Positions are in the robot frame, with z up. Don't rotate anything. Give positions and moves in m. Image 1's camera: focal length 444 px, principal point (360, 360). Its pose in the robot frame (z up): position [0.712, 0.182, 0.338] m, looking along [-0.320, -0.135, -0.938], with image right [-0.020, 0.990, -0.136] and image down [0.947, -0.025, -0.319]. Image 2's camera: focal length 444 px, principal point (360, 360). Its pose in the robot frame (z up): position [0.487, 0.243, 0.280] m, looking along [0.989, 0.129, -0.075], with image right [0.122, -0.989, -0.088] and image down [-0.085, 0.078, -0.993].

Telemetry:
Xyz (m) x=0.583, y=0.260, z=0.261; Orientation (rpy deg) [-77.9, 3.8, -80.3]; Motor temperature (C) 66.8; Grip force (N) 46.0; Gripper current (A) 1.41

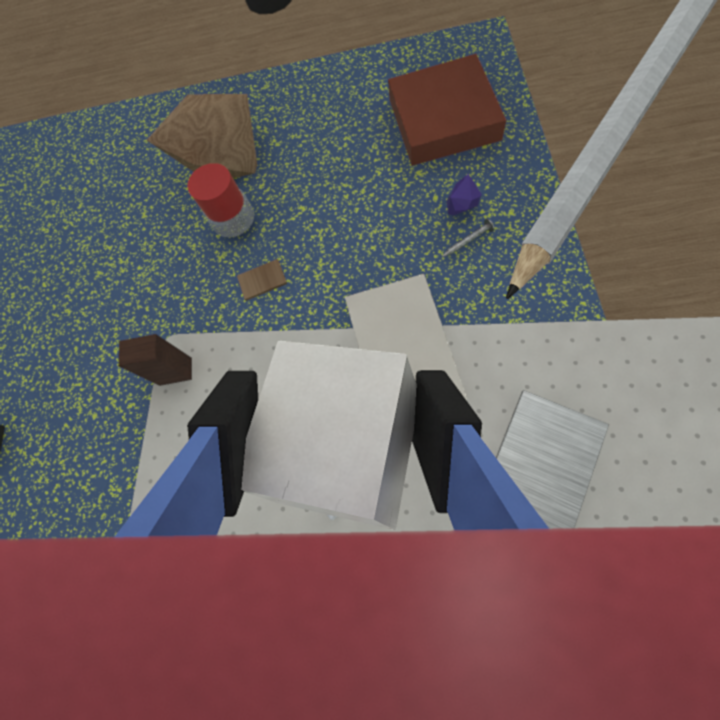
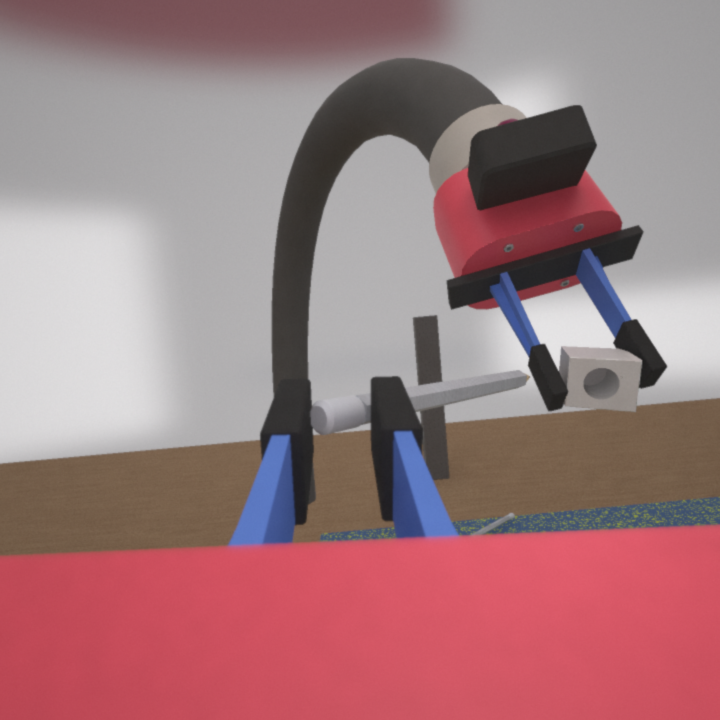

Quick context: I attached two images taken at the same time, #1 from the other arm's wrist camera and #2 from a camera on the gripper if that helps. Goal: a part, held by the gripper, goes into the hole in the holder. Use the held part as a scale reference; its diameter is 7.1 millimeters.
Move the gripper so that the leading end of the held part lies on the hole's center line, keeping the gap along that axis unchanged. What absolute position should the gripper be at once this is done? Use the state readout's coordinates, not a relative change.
x=0.578, y=0.232, z=0.253
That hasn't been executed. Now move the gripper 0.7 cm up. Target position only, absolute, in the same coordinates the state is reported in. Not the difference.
x=0.583, y=0.260, z=0.268
